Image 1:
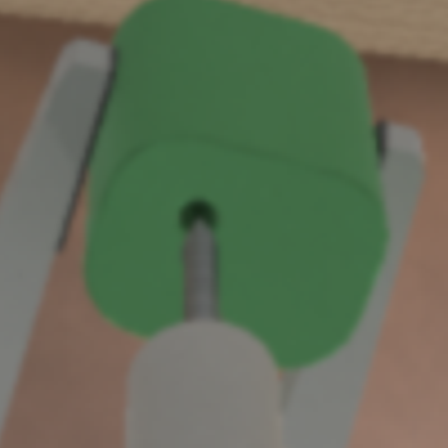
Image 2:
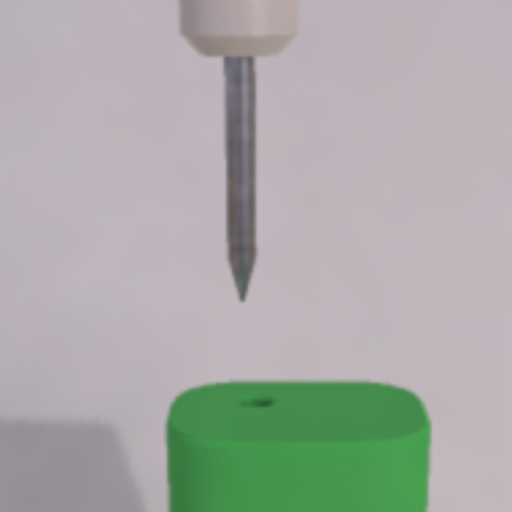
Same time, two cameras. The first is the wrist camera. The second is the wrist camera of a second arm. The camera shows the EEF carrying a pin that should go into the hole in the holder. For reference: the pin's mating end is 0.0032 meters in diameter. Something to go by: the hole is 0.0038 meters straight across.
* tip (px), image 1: (200, 221)
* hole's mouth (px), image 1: (198, 219)
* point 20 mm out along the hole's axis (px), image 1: (200, 330)
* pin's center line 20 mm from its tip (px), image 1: (202, 339)
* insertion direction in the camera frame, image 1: [0.00, -0.61, 0.79]
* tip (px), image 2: (242, 301)
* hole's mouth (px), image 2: (255, 401)
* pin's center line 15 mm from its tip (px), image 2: (240, 157)
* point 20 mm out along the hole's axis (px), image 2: (253, 212)
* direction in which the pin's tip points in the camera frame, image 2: [0.00, 0.92, 0.40]
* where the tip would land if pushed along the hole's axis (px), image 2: (243, 388)
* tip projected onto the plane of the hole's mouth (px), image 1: (199, 170)

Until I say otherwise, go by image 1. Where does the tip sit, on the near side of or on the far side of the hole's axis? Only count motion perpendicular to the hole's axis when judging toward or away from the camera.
near side

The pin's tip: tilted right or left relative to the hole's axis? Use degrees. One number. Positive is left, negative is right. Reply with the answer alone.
0
